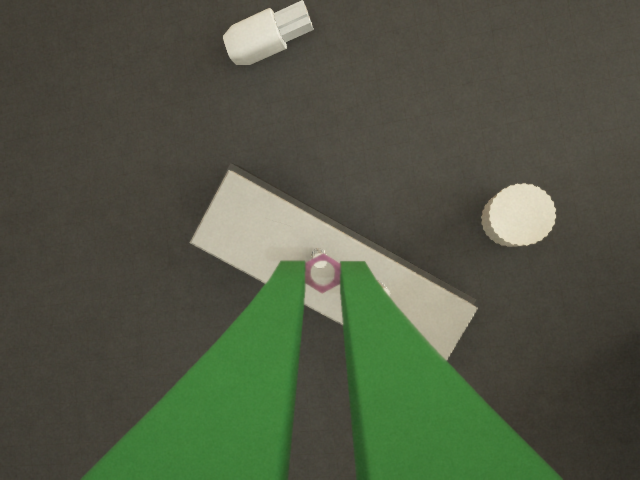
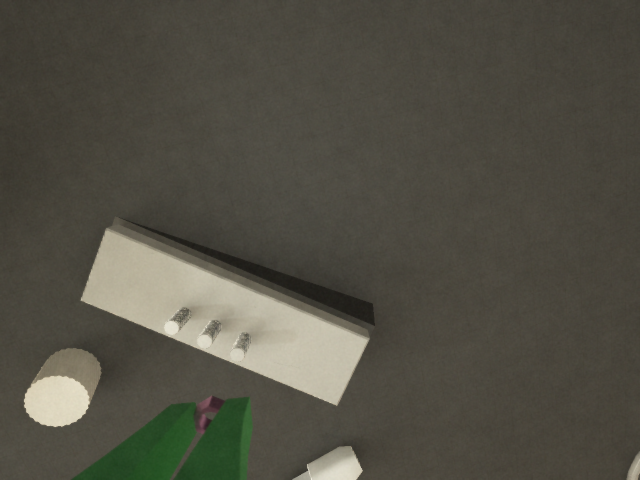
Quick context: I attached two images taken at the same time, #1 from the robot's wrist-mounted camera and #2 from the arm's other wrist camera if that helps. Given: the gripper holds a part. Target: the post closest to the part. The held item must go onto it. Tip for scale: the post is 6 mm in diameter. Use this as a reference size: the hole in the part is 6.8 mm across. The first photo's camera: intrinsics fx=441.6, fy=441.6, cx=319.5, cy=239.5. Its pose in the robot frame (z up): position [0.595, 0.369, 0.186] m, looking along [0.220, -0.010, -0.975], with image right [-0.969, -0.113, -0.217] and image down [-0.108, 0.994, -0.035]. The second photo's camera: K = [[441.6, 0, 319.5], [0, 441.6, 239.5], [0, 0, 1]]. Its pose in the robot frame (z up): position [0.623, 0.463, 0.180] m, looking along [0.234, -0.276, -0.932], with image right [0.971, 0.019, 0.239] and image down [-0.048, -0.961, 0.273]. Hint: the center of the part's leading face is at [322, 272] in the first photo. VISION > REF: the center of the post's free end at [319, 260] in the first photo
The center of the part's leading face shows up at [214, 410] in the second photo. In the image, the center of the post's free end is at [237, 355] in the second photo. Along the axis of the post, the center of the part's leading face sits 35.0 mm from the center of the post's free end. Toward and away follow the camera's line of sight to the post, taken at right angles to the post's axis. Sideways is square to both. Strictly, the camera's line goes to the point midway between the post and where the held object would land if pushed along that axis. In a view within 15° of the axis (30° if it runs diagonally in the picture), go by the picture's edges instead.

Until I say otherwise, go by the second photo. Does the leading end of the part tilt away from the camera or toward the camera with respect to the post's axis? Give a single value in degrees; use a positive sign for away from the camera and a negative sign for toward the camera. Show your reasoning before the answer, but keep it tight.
Leading end at [214, 410]
10 mm back along its center line: [207, 434]
If it were straight, that would be at [205, 430]
The difference has a component of 2.8 px away from the camera
At about 3.25 px/mm, that's 2.8 / 3.25 = 0.9 mm
Its back end leans asin(0.9 / 10) = 5° that way, so its leading end points toward the camera
Answer: -5
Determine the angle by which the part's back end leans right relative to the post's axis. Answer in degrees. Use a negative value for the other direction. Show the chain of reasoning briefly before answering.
Leading end at [214, 410]
10 mm back along its center line: [207, 434]
If it were straight, that would be at [205, 430]
The difference has a component of 3.0 px right
At about 3.59 px/mm, that's 3.0 / 3.59 = 0.8 mm
Its back end leans asin(0.8 / 10) = 5° that way, so its leading end points left
Answer: 5
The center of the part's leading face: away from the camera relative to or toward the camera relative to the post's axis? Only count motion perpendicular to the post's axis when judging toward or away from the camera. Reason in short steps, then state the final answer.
Leading end at [214, 410], post at [237, 355]
Gap along the axis ≈ 35.0 mm
Pushed straight on, it lands at [237, 359]
Its miss has a component of 4.1 px away from the camera
Scale that way ≈ 2.47 px/mm
Offset = 4.1 / 2.47 = 1.7 mm
Answer: Away
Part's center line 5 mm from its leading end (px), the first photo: [322, 273]
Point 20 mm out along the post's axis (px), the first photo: [321, 270]
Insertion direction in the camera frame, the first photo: [-0.02, -0.10, 0.99]
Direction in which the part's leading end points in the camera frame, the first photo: [0.01, 0.02, 1.00]
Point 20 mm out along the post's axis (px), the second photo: [225, 380]
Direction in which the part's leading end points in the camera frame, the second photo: [-0.03, -0.28, 0.96]
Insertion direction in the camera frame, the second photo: [0.01, -0.17, 0.99]
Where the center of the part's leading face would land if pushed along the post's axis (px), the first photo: [319, 255]
